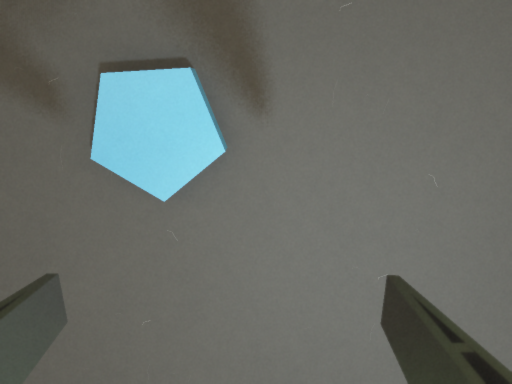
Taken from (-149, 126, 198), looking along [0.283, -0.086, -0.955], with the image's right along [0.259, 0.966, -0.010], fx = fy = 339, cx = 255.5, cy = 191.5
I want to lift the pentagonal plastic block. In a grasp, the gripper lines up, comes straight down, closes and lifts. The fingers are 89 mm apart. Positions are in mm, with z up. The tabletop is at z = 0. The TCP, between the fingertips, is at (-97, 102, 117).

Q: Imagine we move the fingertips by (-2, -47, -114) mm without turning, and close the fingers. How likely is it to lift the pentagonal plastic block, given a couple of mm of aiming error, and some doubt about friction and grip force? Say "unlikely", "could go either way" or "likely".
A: unlikely
